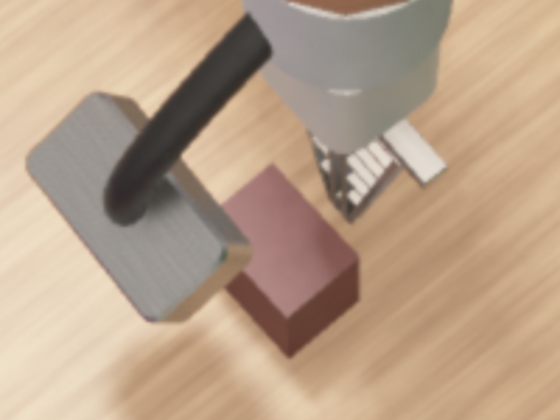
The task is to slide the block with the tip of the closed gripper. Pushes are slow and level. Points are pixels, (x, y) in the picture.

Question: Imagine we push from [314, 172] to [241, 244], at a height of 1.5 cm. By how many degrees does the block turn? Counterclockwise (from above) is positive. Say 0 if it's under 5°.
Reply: 23
